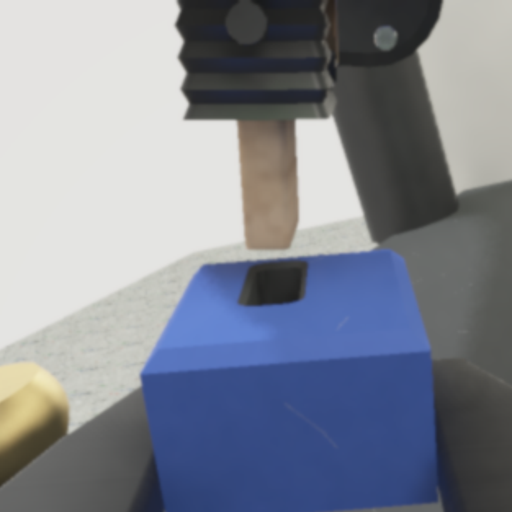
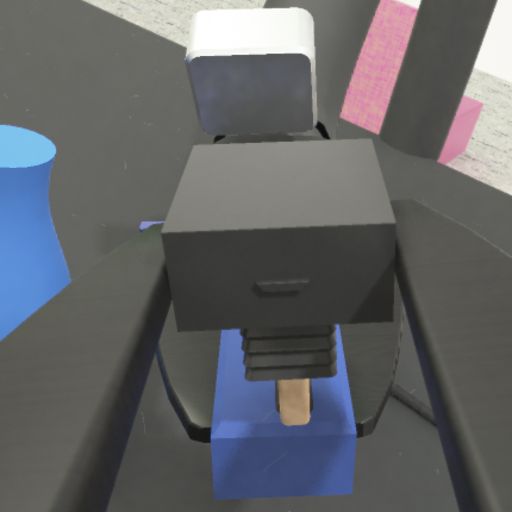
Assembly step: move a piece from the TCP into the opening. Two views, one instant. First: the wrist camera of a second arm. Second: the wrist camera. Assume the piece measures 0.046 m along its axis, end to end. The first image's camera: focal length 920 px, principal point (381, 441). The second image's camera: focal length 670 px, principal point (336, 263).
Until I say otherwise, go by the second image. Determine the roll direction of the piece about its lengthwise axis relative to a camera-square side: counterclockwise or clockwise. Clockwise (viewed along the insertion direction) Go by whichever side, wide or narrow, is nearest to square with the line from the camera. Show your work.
Across its tip, its midline runs from (282, 394) to (308, 393)
Square to the camera, that would run from (282, 395) to (308, 393)
So it's rolled about 2° clockwise
Answer: clockwise
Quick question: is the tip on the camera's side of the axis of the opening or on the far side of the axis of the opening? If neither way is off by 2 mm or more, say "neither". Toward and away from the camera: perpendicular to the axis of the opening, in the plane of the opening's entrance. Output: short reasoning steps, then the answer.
The second image: tip at (295, 394), opening at (293, 382)
The first image: tip at (274, 235), opening at (275, 281)
Let g be the gap along the axis, d the offset away from the second image's camera, and s the offset to the right in the second image
s ≈ 0.5 mm
In the second image it looks -2.4 mm out along the axis: 0.77 g + 0.64 d = -2.4
In the first image it looks 5.8 mm out along the axis: 0.97 g - 0.25 d + 0.03 s = 5.8
Solving: g = 3.8 mm, d = -8.3 mm
Answer: camera's side
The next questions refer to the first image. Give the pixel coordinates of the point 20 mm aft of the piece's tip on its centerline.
(265, 65)
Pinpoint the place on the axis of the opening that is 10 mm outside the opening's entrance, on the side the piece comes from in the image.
(264, 197)
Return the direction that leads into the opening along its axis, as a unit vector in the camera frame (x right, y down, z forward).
[0.07, 0.90, 0.42]
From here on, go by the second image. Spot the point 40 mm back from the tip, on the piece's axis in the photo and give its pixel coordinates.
(283, 212)
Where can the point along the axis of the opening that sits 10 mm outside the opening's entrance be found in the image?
(293, 343)
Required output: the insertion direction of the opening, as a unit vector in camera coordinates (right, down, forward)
[-0.04, 0.87, 0.49]
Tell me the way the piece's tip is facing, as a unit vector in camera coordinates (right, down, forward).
[0.02, 0.86, 0.50]
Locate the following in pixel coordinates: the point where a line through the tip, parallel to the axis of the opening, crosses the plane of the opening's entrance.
(295, 408)
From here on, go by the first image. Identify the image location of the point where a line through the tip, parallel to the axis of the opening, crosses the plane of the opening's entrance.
(277, 264)
